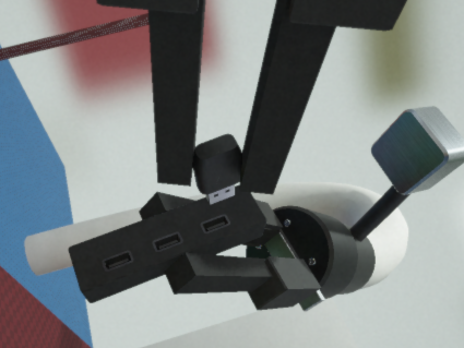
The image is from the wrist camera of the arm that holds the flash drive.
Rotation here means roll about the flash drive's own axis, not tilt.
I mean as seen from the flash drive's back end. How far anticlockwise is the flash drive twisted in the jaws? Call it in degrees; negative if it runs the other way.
26
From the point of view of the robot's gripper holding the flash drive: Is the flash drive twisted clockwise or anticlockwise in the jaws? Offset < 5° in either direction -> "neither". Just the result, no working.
anticlockwise
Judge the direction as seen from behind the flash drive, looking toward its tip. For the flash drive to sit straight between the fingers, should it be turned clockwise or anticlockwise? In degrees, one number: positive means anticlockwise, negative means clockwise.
-26
